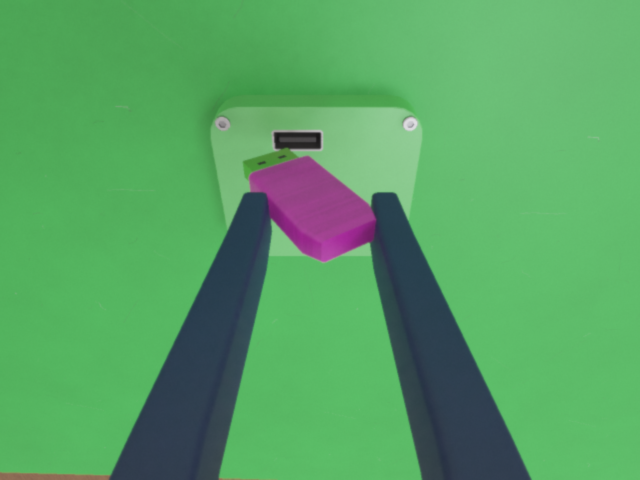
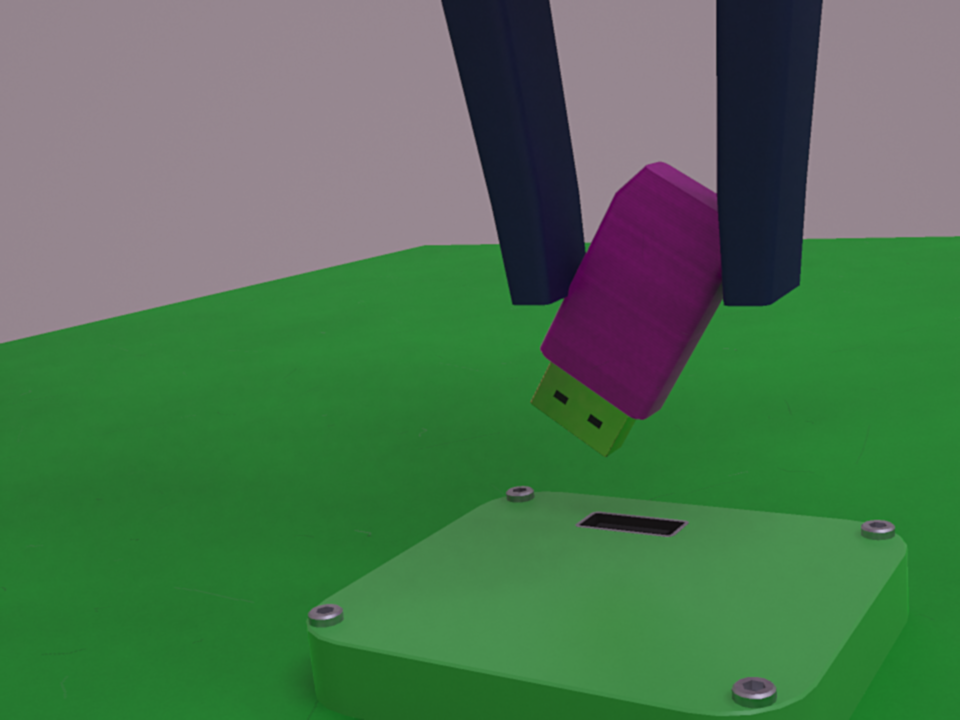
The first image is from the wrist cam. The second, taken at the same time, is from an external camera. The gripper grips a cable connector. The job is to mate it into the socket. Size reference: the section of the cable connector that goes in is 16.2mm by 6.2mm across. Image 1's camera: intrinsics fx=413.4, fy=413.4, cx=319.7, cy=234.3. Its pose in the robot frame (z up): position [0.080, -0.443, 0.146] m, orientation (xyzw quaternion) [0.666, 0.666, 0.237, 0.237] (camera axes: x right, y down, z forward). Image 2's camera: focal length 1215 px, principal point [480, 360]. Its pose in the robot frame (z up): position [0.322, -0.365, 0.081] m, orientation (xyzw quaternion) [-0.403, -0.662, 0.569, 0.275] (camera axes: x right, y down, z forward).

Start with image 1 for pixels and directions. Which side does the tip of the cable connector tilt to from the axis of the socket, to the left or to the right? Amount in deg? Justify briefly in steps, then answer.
Tip at [266, 162]
30 mm back along its center line: [315, 209]
If it were straight, that would be at [254, 218]
The difference has a component of 59.3 px to the right
At about 3.69 px/mm, that's 59.3 / 3.69 = 16.1 mm
Its rear end leans asin(16.1 / 30) = 32° that way, so its tip points to the left
=> Left, 32°
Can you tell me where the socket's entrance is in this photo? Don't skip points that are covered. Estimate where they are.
[297, 140]
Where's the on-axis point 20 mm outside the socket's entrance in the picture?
[295, 169]
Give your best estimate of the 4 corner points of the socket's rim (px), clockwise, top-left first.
[273, 131], [321, 131], [321, 149], [274, 149]
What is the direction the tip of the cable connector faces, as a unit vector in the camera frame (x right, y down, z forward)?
[-0.54, -0.54, 0.64]
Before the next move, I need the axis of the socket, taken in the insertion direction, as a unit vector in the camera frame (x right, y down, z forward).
[0.00, -0.63, 0.77]
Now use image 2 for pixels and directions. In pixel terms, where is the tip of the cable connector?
[575, 425]
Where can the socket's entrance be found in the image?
[631, 524]
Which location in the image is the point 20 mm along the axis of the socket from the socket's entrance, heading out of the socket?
[623, 408]
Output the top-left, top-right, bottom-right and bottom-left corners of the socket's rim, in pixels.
[577, 525], [595, 512], [686, 522], [669, 536]
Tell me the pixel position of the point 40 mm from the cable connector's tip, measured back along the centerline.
[680, 224]
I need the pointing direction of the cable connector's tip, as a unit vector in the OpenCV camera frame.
[-0.37, 0.80, 0.47]
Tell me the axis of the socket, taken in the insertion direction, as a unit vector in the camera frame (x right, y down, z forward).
[0.09, 0.98, 0.20]
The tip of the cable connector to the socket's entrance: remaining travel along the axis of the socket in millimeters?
16.4 mm
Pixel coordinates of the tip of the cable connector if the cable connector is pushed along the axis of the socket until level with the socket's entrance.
[582, 517]
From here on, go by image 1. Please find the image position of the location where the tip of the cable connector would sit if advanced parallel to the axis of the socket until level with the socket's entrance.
[270, 139]
